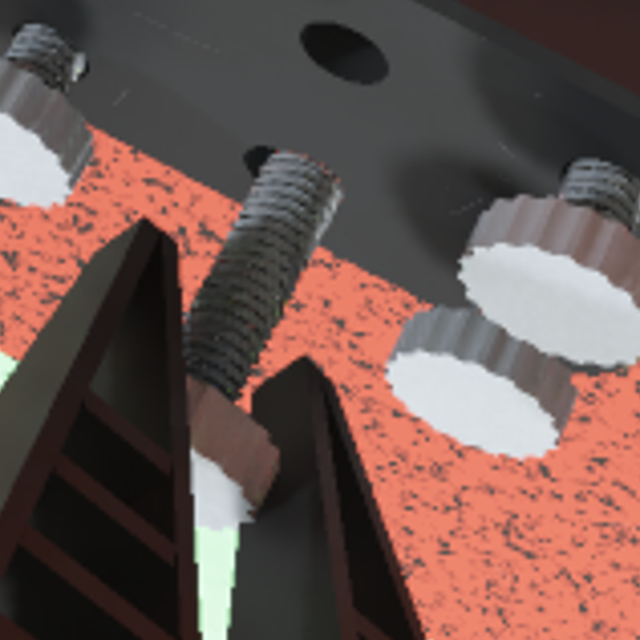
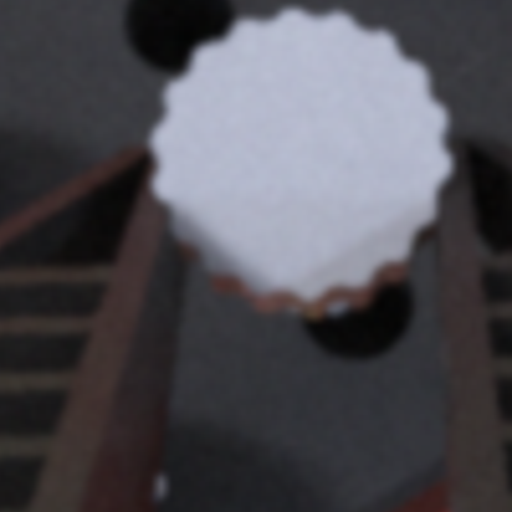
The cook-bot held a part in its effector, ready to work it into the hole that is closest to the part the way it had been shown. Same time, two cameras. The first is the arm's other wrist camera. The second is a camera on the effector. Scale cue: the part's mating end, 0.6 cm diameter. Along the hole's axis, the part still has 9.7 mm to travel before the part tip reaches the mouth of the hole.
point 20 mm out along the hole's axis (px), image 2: (347, 221)
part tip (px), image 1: (305, 176)
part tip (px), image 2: (318, 266)
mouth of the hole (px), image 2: (356, 303)
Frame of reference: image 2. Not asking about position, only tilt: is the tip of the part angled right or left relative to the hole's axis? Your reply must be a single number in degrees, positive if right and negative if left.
0
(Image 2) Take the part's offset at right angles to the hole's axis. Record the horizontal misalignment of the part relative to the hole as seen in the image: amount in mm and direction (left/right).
1.9 mm left
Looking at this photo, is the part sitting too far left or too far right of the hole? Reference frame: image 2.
It's sitting too far left.
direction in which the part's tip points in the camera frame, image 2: [0.01, 0.35, 0.94]
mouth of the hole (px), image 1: (344, 53)
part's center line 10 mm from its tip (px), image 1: (245, 293)
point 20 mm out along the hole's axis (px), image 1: (225, 279)
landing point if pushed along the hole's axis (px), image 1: (361, 70)
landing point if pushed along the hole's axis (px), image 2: (324, 303)
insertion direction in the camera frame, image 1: [0.43, -0.75, 0.50]
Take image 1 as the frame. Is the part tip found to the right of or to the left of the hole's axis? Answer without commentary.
right
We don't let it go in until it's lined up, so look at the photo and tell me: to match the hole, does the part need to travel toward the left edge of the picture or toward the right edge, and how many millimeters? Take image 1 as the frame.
Toward the left edge, 1.6 mm
